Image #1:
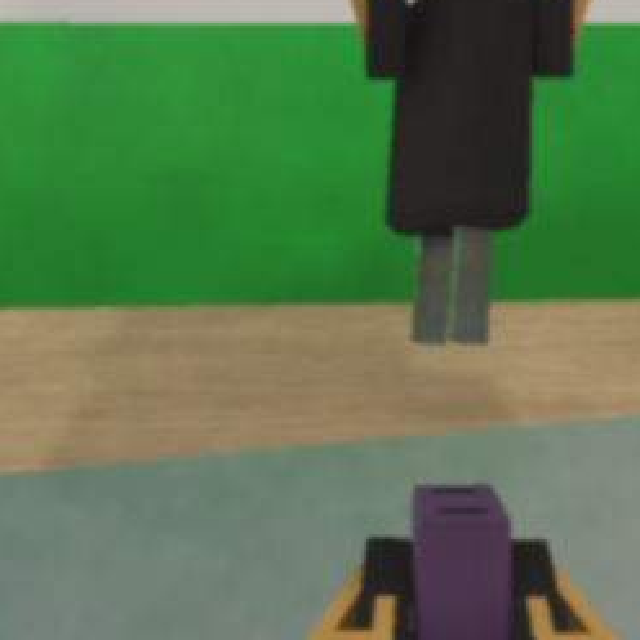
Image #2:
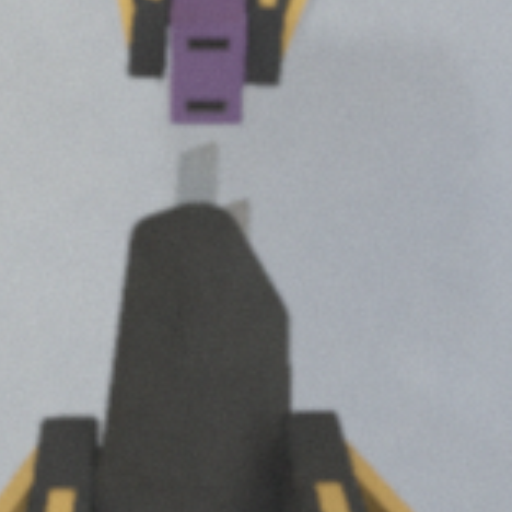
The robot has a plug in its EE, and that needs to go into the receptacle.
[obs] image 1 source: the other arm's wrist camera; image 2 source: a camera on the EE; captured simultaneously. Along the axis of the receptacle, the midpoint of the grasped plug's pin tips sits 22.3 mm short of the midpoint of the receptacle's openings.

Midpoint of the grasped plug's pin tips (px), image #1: (448, 344)
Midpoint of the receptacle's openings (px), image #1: (458, 500)
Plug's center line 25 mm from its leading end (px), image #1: (455, 191)
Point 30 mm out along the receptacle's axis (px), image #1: (458, 295)
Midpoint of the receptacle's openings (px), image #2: (207, 75)
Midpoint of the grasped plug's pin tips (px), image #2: (216, 176)
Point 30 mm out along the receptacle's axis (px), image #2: (209, 186)
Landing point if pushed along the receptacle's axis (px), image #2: (213, 96)
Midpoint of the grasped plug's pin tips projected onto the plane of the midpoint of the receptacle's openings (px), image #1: (447, 493)
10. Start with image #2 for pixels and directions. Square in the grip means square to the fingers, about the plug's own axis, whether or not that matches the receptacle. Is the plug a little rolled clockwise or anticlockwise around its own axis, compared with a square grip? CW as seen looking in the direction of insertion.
Anticlockwise
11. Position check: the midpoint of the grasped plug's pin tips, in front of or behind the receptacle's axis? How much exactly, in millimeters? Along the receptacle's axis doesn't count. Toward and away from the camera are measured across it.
Behind, 4.4 mm
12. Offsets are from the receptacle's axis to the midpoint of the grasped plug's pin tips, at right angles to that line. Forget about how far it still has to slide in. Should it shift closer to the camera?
Yes
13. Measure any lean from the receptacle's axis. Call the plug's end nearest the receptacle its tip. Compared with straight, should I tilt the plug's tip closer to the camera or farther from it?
Farther from the camera.
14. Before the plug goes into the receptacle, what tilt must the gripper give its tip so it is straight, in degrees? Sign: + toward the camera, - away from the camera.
-6°
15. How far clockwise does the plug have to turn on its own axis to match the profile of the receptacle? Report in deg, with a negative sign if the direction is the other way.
26
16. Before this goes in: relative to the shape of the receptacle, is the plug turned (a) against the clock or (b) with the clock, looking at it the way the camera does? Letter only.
a
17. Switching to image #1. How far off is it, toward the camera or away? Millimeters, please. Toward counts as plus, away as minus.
-4.2 mm
